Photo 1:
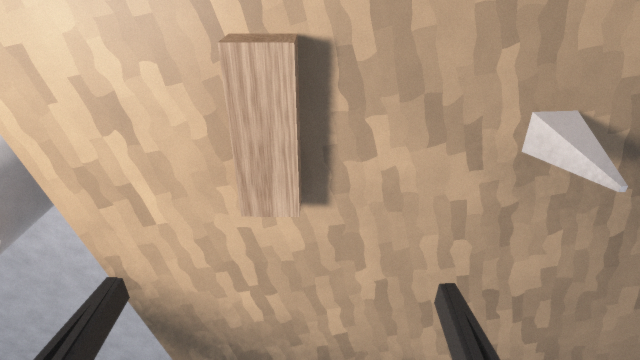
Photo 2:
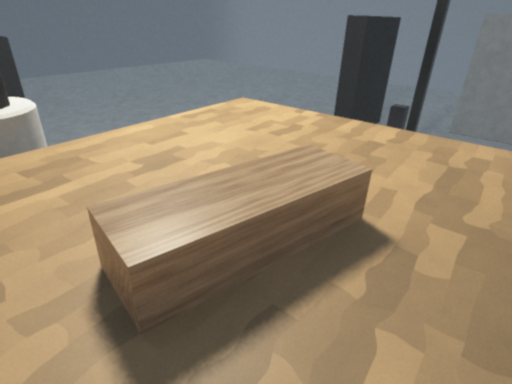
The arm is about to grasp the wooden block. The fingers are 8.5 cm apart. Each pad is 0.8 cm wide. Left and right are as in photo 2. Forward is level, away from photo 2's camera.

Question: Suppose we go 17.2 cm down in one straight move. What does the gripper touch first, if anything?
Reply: The wooden block
